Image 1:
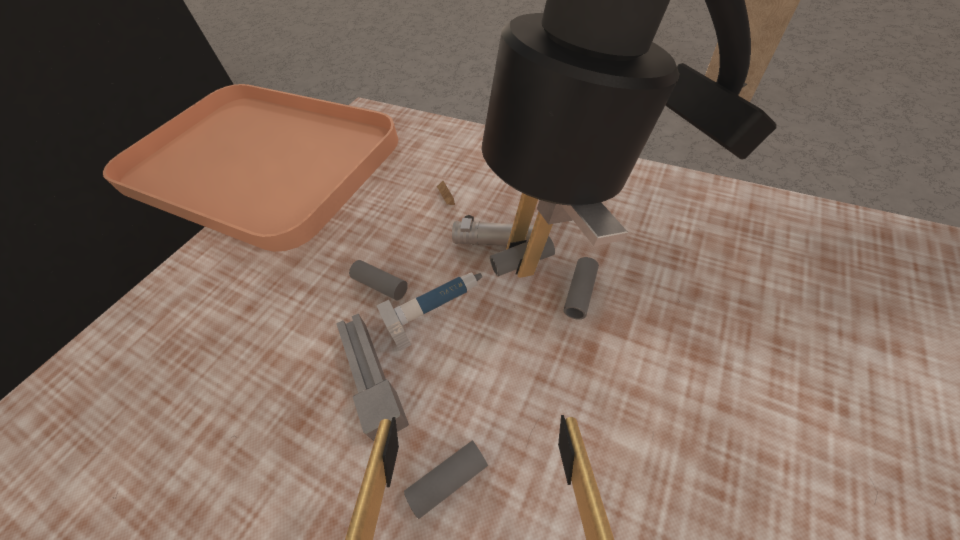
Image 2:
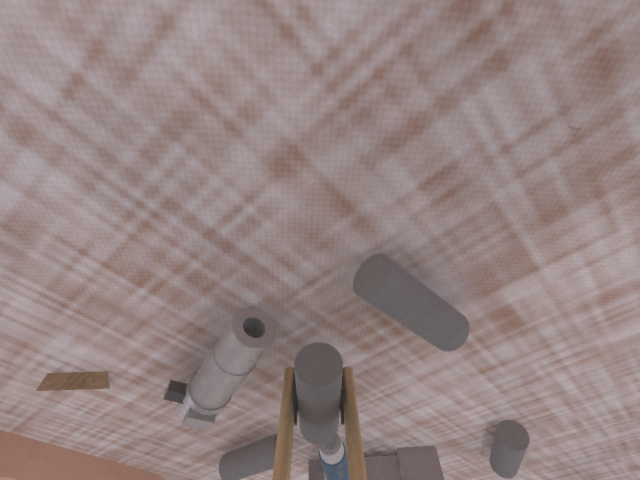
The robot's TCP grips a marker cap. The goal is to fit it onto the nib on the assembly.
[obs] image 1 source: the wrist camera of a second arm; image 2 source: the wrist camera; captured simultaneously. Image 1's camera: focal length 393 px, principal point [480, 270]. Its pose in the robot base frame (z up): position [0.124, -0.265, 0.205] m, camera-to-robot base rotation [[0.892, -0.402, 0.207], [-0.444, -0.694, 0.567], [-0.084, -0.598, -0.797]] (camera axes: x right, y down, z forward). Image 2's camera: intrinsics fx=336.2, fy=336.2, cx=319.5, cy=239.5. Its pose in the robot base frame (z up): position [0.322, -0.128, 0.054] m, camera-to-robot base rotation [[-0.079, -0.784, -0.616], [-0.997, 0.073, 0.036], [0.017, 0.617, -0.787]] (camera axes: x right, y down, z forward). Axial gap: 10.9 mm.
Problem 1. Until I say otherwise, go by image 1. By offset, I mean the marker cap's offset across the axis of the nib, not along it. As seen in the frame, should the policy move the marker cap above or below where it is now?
Below
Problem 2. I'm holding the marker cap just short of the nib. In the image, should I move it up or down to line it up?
down
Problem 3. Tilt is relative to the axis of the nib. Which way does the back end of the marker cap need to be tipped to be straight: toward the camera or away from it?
The back end needs to be tipped away from the camera.
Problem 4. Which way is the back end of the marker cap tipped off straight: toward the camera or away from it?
The back end is tipped toward the camera.
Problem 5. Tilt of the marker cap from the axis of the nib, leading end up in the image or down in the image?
Up
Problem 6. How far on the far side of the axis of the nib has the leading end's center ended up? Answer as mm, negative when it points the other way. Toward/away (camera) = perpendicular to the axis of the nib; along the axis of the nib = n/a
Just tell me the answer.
1.9
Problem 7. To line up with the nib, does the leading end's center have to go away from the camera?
No
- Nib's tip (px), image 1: [481, 275]
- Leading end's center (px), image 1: [493, 266]
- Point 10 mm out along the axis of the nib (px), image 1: [494, 268]
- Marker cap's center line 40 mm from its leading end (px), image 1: [547, 245]
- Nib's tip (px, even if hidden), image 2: [328, 437]
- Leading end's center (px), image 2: [319, 423]
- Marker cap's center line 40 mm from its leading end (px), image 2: [318, 366]
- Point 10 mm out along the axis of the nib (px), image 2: [325, 426]
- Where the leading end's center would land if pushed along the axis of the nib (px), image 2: [322, 435]
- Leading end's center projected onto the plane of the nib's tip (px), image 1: [479, 273]
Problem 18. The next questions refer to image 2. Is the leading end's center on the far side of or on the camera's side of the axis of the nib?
Far side
